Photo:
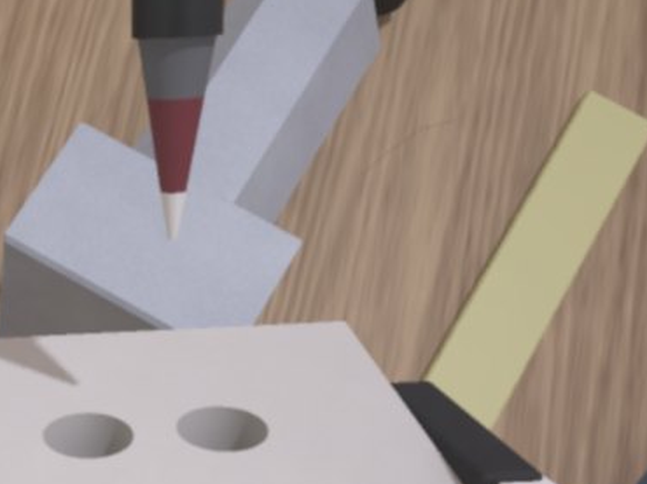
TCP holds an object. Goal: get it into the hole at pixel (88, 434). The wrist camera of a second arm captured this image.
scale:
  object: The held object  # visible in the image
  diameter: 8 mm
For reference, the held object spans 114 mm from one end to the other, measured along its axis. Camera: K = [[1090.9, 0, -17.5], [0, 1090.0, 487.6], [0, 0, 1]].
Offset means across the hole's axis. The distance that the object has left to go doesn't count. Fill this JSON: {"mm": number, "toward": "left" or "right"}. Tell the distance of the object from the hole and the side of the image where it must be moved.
{"mm": 7.6, "toward": "left"}
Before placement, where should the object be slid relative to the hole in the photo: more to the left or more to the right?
It should be slid more to the left.
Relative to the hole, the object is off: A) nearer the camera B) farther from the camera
B
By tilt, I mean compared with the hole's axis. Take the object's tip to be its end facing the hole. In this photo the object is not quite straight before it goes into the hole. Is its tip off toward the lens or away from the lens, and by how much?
Toward the lens, 9.1°
